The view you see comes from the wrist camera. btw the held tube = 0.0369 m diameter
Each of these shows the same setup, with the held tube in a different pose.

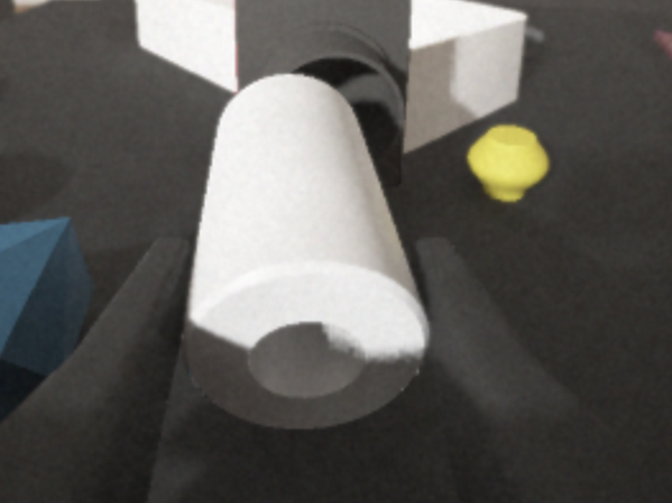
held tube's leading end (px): (288, 141)
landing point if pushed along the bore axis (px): (286, 121)

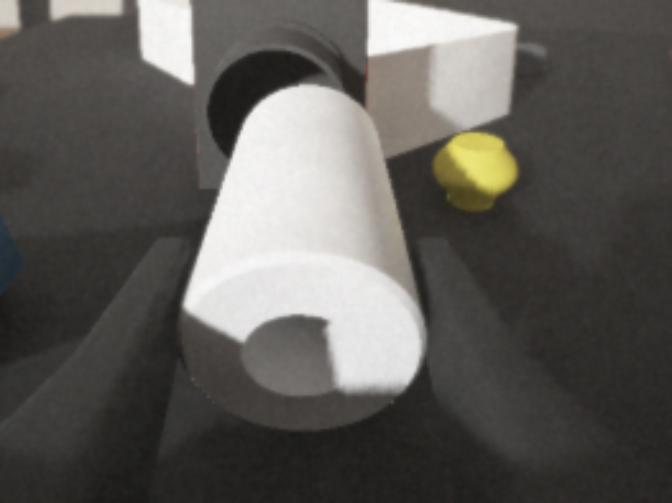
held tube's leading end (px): (309, 153)
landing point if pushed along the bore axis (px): (308, 135)

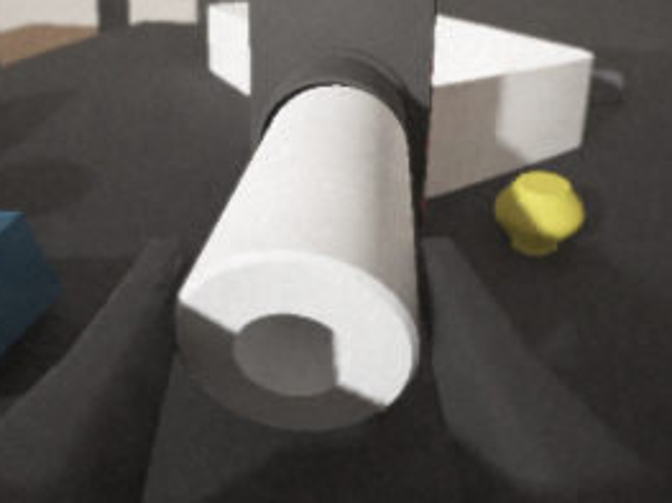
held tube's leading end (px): (336, 153)
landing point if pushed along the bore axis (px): (337, 149)

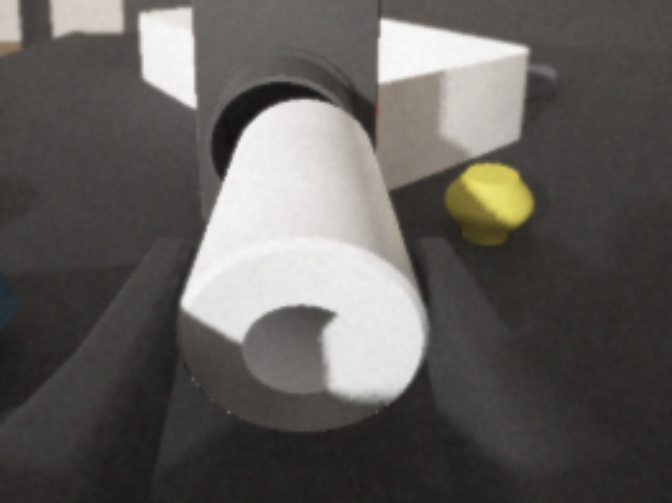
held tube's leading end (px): (304, 167)
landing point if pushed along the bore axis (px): (304, 164)

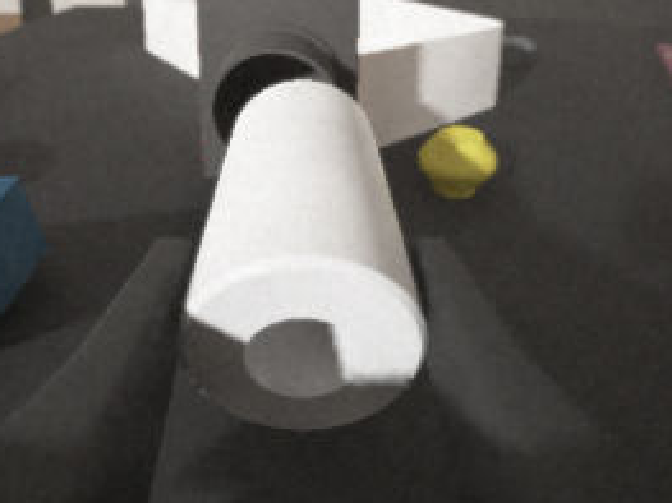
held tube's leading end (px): (302, 147)
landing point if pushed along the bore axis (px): (302, 108)

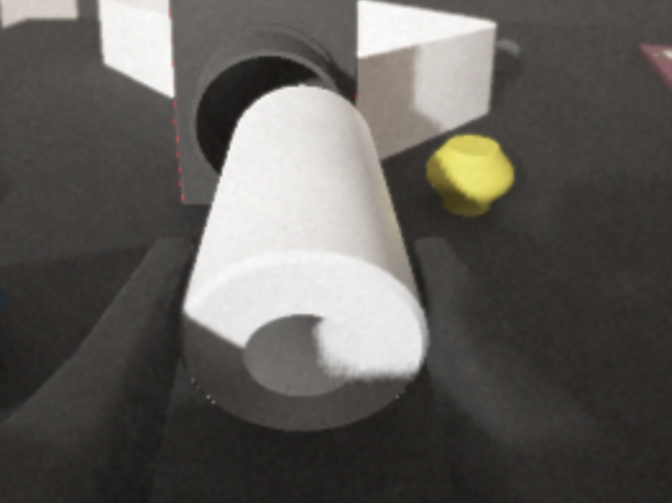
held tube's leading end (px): (302, 153)
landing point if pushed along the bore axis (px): (301, 149)
